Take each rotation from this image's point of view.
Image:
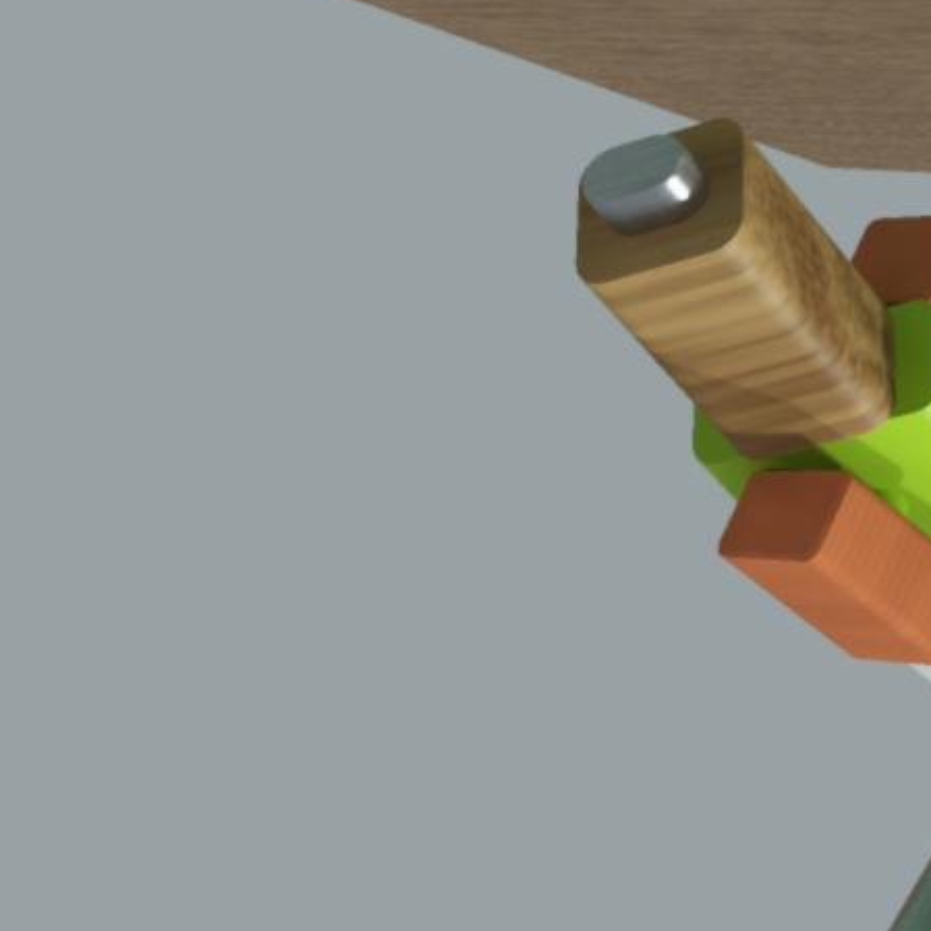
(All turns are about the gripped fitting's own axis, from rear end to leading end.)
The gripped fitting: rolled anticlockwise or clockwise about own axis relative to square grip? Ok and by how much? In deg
25.9° anticlockwise
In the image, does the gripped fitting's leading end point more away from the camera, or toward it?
Toward
